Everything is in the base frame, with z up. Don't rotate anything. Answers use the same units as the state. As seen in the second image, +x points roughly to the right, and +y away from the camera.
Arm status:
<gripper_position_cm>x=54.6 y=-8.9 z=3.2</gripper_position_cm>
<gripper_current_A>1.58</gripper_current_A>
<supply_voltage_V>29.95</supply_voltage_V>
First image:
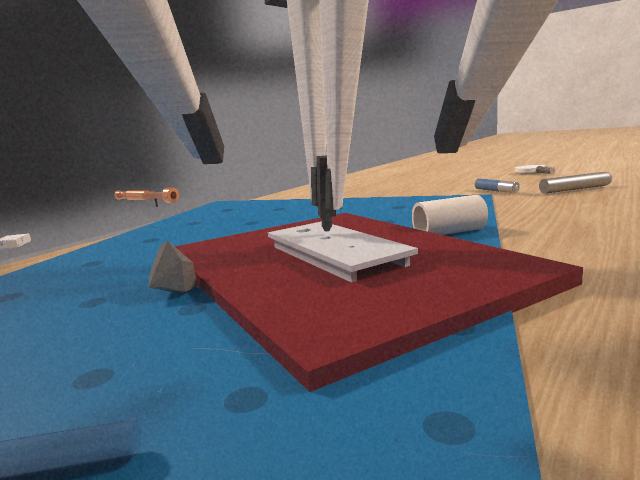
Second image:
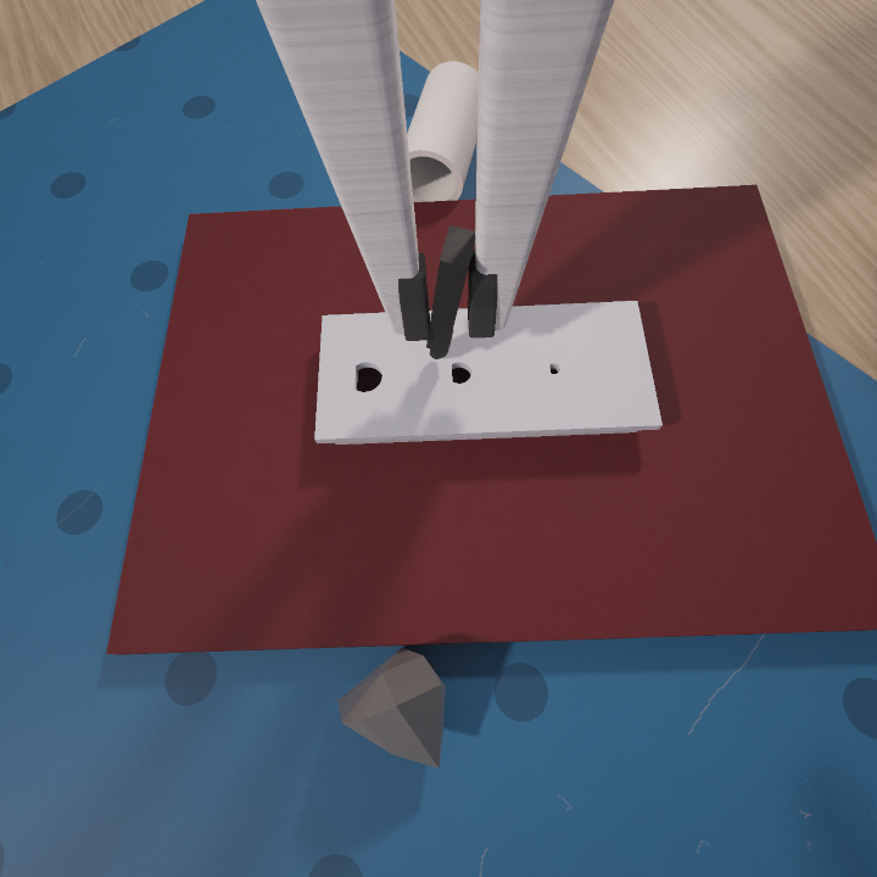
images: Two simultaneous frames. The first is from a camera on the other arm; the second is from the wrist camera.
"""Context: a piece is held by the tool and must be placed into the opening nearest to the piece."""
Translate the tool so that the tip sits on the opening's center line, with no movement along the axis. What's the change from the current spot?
x=0.5 y=-0.5 z=0.0
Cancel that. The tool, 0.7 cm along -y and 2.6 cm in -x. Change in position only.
x=-2.6 y=-0.7 z=0.0
